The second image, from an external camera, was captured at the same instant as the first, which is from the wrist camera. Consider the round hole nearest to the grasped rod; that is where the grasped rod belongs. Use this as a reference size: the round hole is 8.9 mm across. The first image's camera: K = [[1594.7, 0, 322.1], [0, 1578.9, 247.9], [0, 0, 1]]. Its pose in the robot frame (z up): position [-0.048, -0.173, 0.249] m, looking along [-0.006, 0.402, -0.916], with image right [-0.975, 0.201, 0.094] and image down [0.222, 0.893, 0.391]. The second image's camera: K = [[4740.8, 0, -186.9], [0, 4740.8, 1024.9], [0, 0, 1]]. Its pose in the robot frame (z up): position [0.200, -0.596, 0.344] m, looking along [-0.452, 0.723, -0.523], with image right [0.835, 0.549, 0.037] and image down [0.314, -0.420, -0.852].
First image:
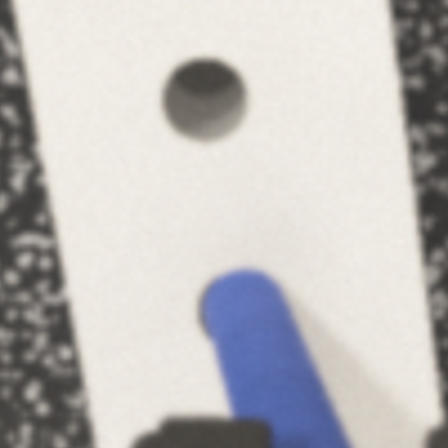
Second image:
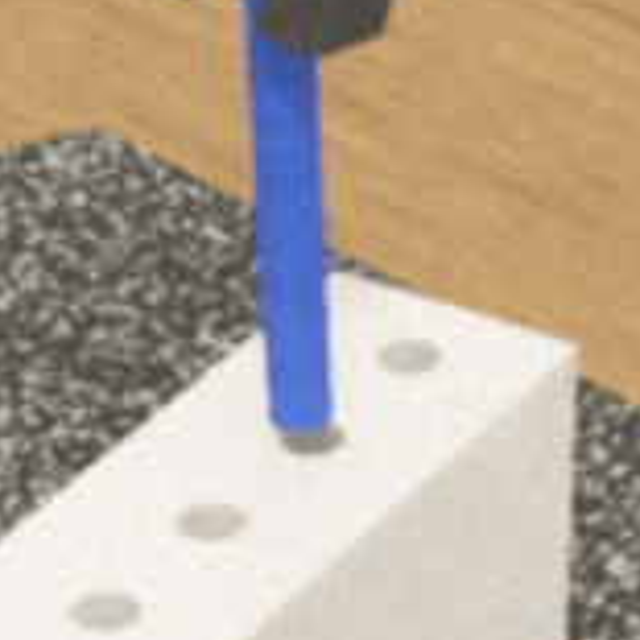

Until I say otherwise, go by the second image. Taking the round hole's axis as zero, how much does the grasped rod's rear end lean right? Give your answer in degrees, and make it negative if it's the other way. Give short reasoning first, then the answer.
Tip at (300, 415)
30 mm back along its center line: (289, 195)
If it were straight, that would be at (300, 202)
The difference has a component of 10.8 px left
At about 8.35 px/mm, that's 10.8 / 8.35 = 1.3 mm
Its rear end leans asin(1.3 / 30) = 2° that way, so its tip points right
Answer: -2

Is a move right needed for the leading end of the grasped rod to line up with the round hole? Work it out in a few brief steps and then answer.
Tip at (300, 415), round hole at (311, 437)
Gap along the axis ≈ 3.8 mm
Pushed straight in, it lands at (300, 441)
Its miss has a component of 11.1 px left
Scale that way ≈ 8.06 px/mm
Offset = 11.1 / 8.06 = 1.4 mm
Answer: yes

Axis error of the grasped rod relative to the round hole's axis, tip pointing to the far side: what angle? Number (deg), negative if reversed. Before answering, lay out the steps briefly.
If it were straight, the grasped rod would be seen about 58° from end-on
It's seen about 61° from end-on
Its rear end leans 61 - 58 = 3° to the far side, so its tip points to the near side
Answer: -3
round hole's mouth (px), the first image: (238, 311)
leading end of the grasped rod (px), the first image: (245, 307)
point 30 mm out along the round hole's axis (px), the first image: (246, 405)
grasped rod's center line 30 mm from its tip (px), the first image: (280, 408)
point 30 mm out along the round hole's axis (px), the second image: (311, 226)
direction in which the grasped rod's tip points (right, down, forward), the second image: [0.11, 0.81, 0.58]
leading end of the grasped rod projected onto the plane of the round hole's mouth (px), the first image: (244, 297)
